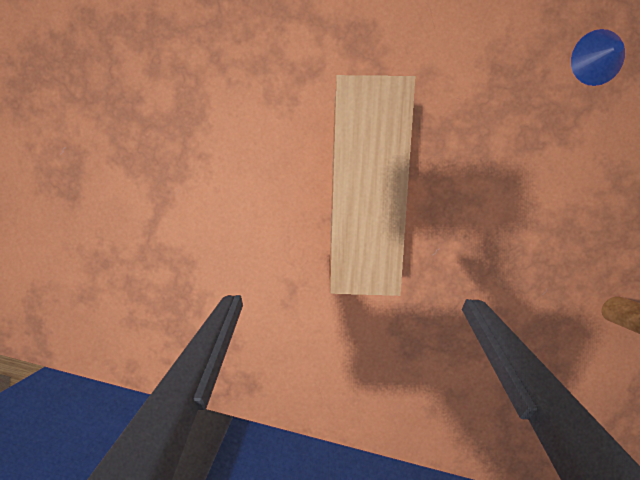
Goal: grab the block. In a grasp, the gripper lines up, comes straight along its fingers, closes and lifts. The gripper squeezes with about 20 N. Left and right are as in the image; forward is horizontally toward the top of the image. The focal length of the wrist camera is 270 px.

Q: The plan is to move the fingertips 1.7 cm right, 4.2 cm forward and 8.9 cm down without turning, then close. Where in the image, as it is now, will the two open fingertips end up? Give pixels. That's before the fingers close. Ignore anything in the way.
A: [302, 198] and [428, 199]

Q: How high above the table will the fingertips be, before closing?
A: 3.8 cm

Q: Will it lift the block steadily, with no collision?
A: Yes

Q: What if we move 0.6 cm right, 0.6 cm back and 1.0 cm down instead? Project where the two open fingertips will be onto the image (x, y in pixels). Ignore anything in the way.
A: [263, 304] and [463, 308]

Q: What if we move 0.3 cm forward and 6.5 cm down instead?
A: [273, 259] and [412, 261]
